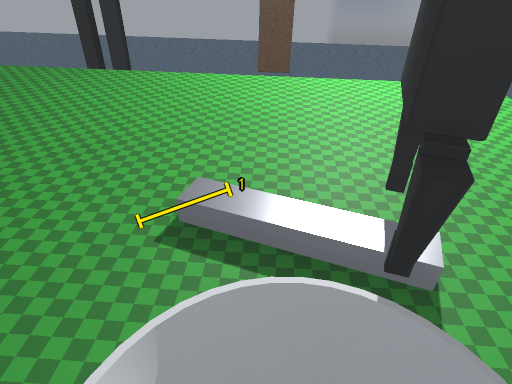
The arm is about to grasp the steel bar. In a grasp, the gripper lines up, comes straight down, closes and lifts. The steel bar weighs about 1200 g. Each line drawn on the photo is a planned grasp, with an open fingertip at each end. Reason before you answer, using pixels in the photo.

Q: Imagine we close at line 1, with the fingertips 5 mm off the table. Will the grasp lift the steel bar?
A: Open fingertips: (139, 221) and (228, 189)
Way in: clear.
The fingers overlap it by 17 mm from their tips.
They meet a corner or a slope.
That's too steep for friction to hold.
Answer: No
